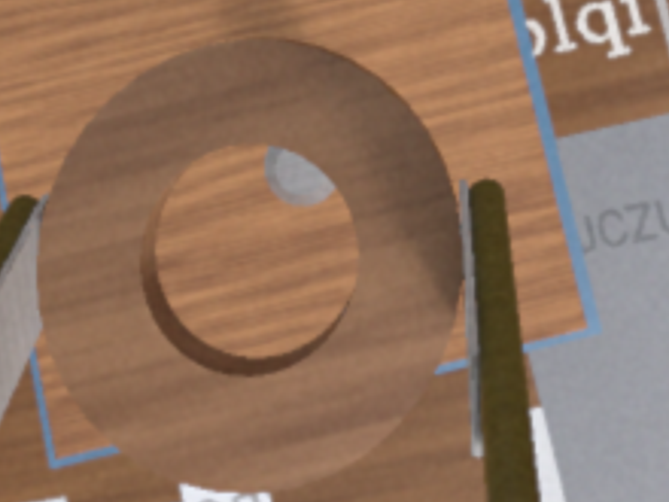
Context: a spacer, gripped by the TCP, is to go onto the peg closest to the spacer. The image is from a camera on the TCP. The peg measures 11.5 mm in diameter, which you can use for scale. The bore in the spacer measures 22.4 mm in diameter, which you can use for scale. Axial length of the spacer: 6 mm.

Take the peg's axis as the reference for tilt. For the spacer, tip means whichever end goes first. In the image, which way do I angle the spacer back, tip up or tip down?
Tip up
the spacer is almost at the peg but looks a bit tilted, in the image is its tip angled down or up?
its tip is angled down.
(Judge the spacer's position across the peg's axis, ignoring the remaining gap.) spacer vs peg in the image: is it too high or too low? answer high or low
high
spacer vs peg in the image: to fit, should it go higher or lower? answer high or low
low
